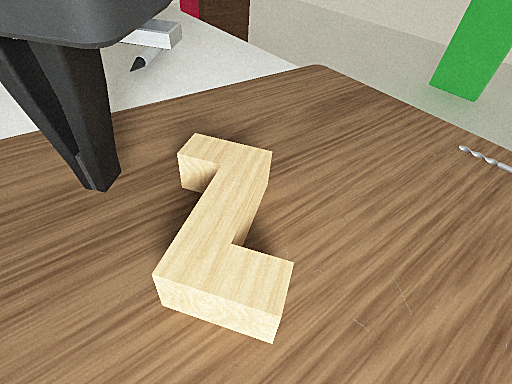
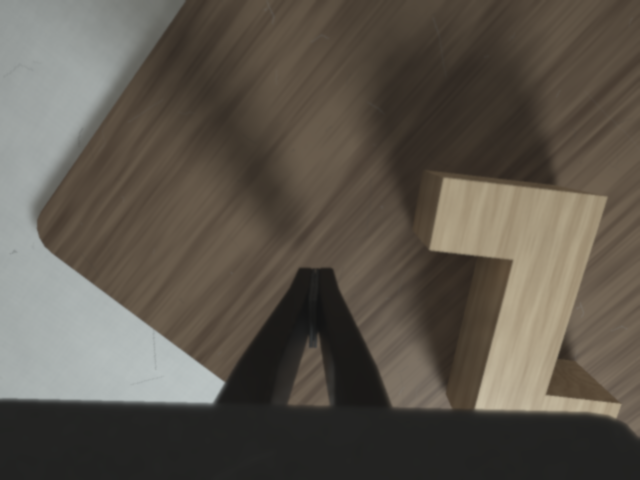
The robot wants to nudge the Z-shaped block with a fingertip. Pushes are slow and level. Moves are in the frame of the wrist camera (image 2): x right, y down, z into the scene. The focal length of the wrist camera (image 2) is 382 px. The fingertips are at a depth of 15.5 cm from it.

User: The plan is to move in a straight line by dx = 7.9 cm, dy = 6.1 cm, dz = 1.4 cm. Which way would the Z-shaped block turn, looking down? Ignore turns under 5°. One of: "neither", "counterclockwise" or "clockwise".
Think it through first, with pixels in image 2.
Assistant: The push goes from [315, 289] to [494, 423].
In image 2, it goes mostly right.
The center of mass is at [512, 313].
The push's line passes below the center of mass.
Pushing right, below the center of mass, turns it counterclockwise.
Answer: counterclockwise
